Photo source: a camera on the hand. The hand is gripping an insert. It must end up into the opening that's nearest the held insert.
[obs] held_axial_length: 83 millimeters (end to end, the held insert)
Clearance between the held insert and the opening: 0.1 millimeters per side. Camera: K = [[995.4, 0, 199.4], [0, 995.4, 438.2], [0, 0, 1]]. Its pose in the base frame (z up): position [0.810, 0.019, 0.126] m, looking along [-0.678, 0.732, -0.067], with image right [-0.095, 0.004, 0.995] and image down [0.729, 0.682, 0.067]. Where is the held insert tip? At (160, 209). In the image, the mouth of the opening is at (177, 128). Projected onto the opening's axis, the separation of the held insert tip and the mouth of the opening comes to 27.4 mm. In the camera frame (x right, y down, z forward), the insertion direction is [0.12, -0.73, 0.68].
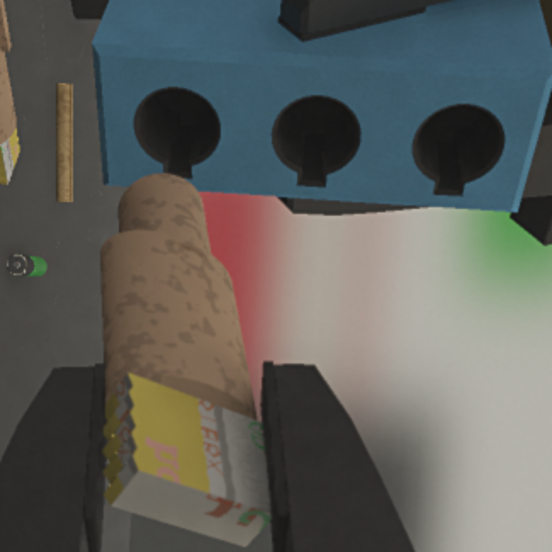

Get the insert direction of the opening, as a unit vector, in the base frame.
[-1.00, 0.00, 0.02]
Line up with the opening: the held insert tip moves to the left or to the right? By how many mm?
0.8 mm left
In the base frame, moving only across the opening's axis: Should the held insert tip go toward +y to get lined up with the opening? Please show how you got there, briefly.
Move to the right ≈ -0.8 mm, along [0.02, 0.24, 0.97]
Move further from the camera ≈ -3.1 mm, along [0.00, 0.97, -0.24]
y: -0.8 × 0.24 + -3.1 × 0.97 = -3.2 mm
Final answer: no
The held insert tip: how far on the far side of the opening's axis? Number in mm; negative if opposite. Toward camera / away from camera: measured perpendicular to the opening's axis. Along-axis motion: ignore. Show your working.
Leading end at (160, 209), opening at (177, 128)
Gap along the axis ≈ 27.4 mm
Pushed straight in, it lands at (177, 141)
Its miss has a component of 12.1 px further from the camera
Scale that way ≈ 3.9 px/mm
Offset = 12.1 / 3.9 = 3.1 mm
Final answer: 3.1
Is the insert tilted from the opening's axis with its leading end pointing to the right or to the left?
left
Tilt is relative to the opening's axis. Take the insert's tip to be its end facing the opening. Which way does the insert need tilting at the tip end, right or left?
Right
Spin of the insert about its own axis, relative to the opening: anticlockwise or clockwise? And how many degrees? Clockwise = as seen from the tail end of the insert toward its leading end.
31 degrees clockwise
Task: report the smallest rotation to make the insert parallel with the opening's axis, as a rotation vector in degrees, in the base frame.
[0, 12, 1]
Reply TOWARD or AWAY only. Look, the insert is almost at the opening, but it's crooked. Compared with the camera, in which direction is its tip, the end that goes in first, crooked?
AWAY
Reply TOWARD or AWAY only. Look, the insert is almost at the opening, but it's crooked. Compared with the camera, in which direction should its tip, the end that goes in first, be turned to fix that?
TOWARD
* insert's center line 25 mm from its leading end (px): (168, 280)
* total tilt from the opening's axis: 12 degrees
